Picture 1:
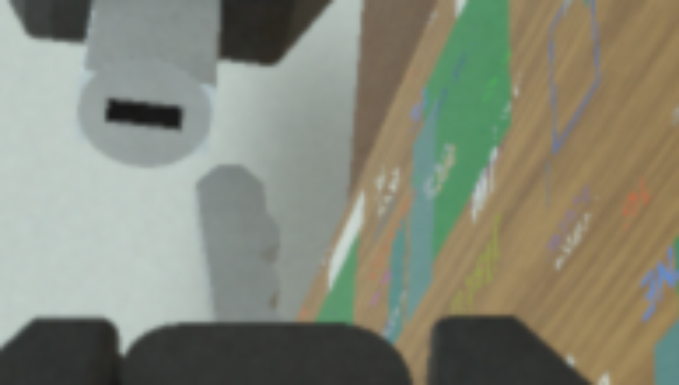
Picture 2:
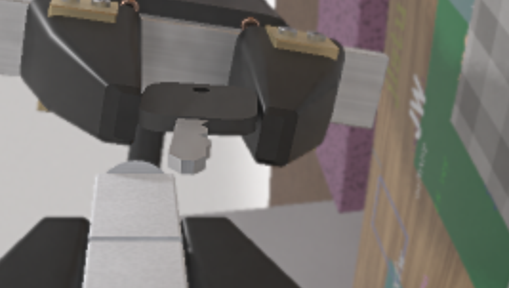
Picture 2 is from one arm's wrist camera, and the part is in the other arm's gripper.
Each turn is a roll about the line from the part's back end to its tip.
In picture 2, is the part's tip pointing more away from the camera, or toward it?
Toward
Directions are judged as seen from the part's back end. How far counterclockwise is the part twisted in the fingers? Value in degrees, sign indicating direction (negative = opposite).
-7
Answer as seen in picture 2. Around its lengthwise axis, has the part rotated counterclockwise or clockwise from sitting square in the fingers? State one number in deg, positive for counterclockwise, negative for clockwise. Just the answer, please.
7
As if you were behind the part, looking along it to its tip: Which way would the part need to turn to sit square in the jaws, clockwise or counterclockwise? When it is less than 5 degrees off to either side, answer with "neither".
Counterclockwise
